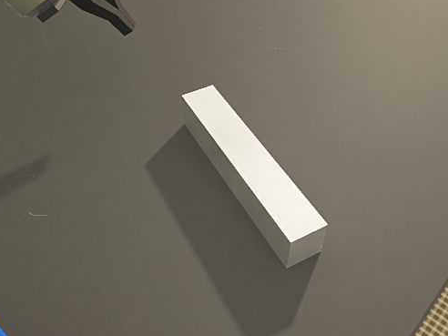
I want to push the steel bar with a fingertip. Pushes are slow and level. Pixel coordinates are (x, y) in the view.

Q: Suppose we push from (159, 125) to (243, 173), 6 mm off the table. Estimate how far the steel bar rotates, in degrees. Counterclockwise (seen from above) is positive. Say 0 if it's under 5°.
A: -13
